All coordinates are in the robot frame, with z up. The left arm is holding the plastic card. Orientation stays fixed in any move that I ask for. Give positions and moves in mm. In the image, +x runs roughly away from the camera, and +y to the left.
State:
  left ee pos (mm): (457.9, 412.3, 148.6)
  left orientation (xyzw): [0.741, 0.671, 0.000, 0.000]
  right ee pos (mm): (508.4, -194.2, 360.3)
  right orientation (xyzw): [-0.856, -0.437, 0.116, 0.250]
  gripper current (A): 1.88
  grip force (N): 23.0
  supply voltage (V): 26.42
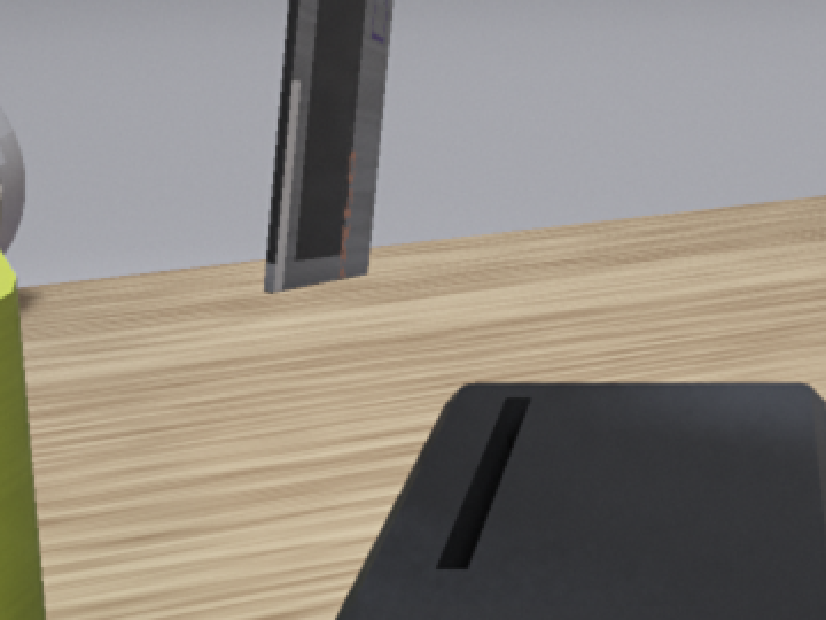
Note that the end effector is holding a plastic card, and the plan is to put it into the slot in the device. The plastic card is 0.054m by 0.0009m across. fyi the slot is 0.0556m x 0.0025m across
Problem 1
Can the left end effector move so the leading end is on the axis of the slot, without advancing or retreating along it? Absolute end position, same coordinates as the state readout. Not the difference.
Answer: (429.3, 396.4, 148.6)
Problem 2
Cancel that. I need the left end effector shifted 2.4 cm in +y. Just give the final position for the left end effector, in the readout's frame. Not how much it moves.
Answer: (457.9, 436.3, 148.6)
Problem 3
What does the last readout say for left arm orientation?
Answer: [0.741, 0.671, 0.000, 0.000]
